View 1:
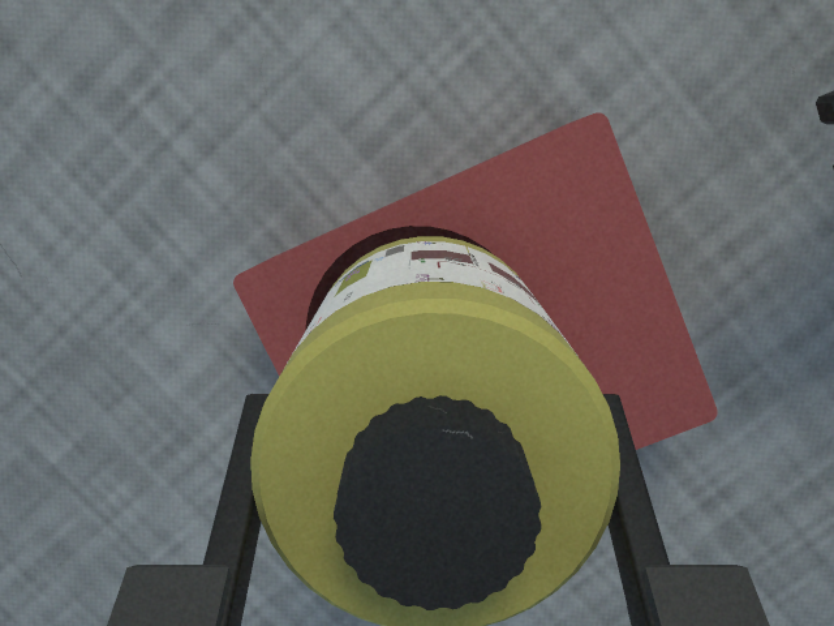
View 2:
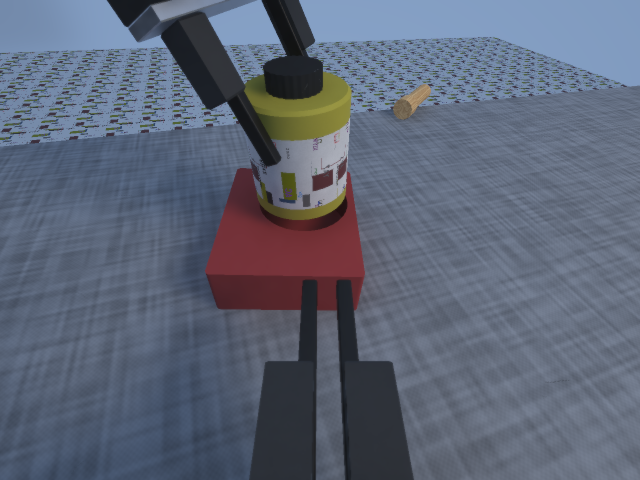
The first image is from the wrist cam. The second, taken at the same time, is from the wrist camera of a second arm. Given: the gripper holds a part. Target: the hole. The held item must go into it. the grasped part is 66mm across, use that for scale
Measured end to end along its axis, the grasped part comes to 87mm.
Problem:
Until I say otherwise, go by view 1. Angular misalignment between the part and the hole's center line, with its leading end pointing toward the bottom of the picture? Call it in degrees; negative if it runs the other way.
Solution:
-2
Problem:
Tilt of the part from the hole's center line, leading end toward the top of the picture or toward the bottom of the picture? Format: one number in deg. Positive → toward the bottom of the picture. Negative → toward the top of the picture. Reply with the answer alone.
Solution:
-2
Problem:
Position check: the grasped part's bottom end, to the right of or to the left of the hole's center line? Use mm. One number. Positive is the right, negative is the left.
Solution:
4
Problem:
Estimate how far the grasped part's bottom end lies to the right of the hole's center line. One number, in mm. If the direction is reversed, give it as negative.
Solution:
4
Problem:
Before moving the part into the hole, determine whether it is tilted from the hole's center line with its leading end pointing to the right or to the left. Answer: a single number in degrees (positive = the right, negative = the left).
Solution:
-3
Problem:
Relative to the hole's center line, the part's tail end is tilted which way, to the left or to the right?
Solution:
right
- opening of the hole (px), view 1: (417, 339)
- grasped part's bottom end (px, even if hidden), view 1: (428, 349)
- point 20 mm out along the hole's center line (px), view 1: (414, 358)
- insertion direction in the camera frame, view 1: [0.05, -0.21, 0.98]
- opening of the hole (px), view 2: (303, 201)
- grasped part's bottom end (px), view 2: (301, 192)
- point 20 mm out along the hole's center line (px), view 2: (304, 179)
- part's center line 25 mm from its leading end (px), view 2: (299, 163)
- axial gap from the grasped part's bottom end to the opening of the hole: 11 mm
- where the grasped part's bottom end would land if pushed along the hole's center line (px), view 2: (301, 203)
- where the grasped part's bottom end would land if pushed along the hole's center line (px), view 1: (430, 339)
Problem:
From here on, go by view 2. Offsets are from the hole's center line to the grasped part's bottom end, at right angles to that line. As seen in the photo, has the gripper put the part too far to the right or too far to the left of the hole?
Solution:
It has put it too far to the left.
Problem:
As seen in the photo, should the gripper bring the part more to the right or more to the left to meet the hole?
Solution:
It should bring it more to the right.
